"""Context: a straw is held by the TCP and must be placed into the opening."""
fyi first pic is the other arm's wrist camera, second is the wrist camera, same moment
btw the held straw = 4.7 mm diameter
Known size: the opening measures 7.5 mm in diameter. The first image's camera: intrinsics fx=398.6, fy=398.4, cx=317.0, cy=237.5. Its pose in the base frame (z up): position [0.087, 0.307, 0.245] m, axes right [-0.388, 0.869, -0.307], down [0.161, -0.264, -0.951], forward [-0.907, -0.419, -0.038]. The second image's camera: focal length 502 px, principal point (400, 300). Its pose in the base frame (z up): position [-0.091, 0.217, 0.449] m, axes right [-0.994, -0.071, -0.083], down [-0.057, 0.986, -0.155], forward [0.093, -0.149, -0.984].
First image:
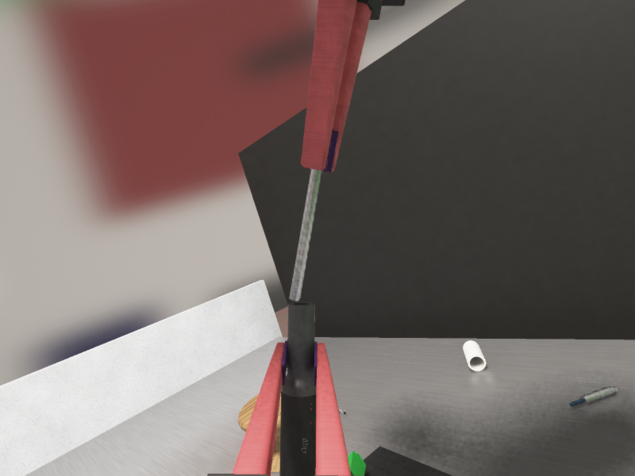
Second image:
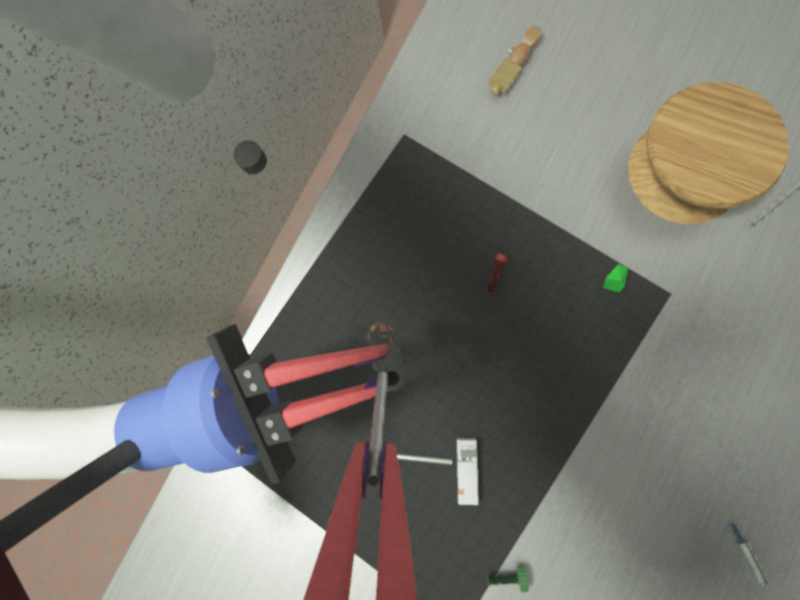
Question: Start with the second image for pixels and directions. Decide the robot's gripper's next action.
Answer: Tilt the straw's back end 8° to the right and 10° nearer to the camera, pivoting on its tip. Move the straw 4 mm to the right and 3 mm further from the camera. Then slide it straight in.
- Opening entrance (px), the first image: (301, 303)
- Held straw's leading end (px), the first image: (294, 299)
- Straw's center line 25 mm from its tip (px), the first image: (304, 243)
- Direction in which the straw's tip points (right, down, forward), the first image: [-0.17, 0.97, 0.14]
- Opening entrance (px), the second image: (391, 378)
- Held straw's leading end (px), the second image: (383, 376)
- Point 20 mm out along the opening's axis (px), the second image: (394, 391)
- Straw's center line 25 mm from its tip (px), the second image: (380, 405)
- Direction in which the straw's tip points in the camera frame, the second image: [0.01, -0.33, 0.94]
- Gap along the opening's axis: 3 mm
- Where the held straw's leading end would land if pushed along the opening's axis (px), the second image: (382, 375)
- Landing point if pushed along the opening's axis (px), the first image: (294, 304)
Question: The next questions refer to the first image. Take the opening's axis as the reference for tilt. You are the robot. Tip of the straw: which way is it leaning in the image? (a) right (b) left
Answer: b
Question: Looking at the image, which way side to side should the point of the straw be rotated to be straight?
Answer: Right
